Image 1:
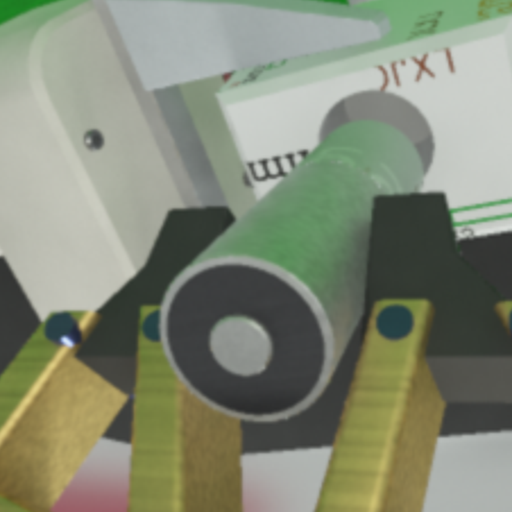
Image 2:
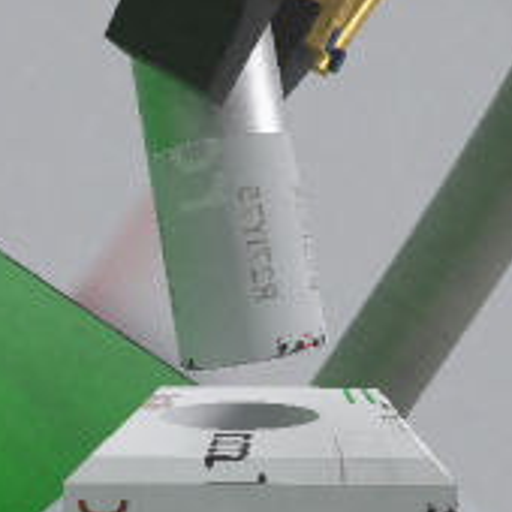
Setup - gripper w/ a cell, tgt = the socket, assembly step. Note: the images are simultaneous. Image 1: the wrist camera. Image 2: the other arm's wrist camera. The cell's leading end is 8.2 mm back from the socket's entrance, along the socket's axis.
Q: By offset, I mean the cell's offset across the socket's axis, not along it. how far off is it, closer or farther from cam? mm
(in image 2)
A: closer, 0.7 mm

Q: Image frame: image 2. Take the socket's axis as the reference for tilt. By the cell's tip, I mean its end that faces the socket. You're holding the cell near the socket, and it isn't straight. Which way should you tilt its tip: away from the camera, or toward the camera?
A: away

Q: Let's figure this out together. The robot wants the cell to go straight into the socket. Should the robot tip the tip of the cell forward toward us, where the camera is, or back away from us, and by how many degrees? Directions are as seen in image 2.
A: Back away from us, 2 degrees.

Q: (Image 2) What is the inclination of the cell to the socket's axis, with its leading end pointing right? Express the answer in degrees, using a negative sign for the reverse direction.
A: +10
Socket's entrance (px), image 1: (375,146)
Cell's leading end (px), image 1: (367,175)
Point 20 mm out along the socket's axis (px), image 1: (355,192)
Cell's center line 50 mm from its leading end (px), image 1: (293,275)
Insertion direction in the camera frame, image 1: [0.27, -0.53, 0.80]
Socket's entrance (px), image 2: (239,414)
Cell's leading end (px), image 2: (255,356)
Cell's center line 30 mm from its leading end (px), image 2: (219,150)
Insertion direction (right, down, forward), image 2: [0.00, 1.00, -0.07]
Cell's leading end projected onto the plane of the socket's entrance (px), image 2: (255,415)
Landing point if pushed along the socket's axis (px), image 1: (375,156)

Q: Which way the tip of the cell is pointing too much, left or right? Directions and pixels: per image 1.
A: It points too much to the right.

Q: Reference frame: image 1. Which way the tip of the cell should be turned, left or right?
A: It should be turned to the left.

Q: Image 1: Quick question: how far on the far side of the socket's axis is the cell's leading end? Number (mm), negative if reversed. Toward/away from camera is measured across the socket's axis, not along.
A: +2.1

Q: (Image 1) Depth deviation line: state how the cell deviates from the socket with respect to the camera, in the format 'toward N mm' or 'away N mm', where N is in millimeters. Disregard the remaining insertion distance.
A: away 2.1 mm
